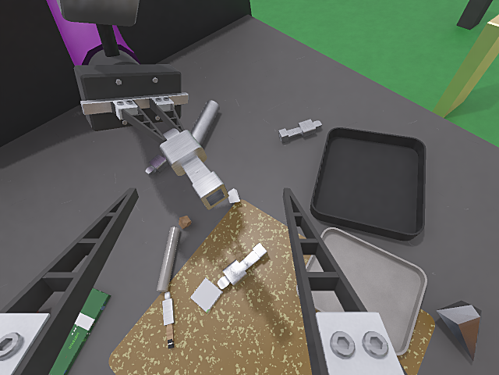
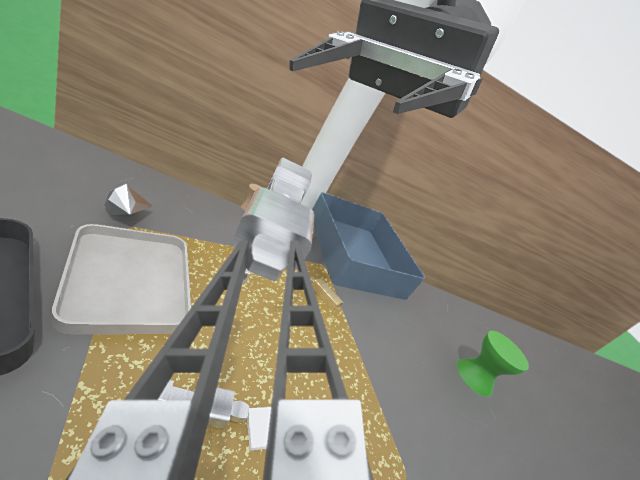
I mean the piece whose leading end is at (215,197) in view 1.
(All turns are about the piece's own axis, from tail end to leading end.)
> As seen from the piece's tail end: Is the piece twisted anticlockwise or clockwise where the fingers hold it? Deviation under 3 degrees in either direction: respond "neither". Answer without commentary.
Clockwise
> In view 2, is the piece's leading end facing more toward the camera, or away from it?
Away
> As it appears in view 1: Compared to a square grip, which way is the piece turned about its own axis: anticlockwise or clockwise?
Anticlockwise
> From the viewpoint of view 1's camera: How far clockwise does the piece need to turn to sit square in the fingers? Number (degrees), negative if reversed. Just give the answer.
26
